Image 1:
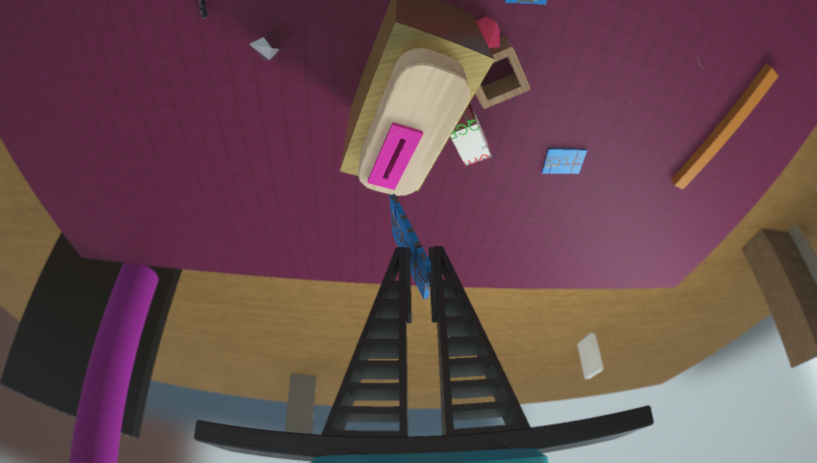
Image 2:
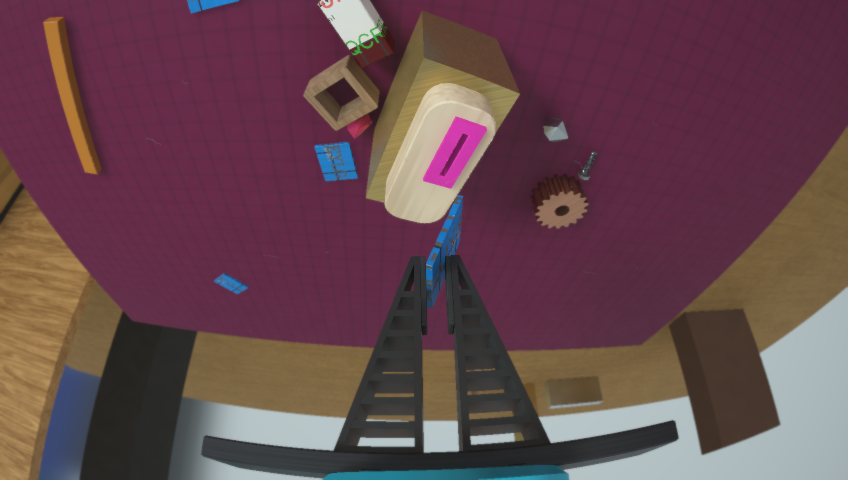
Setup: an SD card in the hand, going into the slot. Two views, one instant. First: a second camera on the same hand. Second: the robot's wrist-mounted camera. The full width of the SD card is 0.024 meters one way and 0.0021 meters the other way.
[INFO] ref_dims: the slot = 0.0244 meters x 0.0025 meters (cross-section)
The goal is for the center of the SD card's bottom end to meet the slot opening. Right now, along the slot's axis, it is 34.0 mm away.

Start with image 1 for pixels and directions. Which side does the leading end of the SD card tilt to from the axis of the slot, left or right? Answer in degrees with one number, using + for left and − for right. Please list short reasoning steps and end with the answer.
Leading end at x=393, y=215
30 mm back along its center line: x=425, y=278
If it were straight, that would be at x=392, y=283
The difference has a component of 32.3 px right
At about 2.98 px/mm, that's 32.3 / 2.98 = 10.8 mm
Its rear end leans asin(10.8 / 30) = 21° that way, so its leading end points left
Answer: 21

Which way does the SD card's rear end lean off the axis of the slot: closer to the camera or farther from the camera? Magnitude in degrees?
1° farther

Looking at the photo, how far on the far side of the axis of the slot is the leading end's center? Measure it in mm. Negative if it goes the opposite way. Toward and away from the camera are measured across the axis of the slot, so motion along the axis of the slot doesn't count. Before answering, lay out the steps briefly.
Image 1: leading end at x=393, y=215, slot at x=393, y=159
Image 2: leading end at x=458, y=219, slot at x=453, y=156
Let g be the gap along the axis, d the offset away from image 1's camera, and s the offset to the right in image 1
s ≈ 0.2 mm
In image 1 it looks 20.9 mm out along the axis: 0.65 g + 0.76 d = 20.9
In image 2 it looks 22.8 mm out along the axis: 0.64 g - 0.76 d - 0.13 s = 22.8
Solving: g = 33.9 mm, d = -1.5 mm
Answer: -1.5

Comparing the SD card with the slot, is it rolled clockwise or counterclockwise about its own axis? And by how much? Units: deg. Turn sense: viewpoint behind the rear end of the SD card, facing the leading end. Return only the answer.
23° counterclockwise

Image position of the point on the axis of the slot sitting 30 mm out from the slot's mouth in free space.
x=392, y=209

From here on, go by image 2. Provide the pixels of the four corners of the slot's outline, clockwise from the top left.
x=463, y=134, x=468, y=136, x=444, y=177, x=439, y=175

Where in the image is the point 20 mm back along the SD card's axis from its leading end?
x=441, y=260

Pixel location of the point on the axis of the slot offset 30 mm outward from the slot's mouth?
x=459, y=208

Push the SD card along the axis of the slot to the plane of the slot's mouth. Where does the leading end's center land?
x=452, y=159

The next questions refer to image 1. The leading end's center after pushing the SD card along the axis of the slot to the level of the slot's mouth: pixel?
x=394, y=157

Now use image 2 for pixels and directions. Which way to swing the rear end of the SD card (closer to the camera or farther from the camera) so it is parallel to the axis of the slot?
Farther
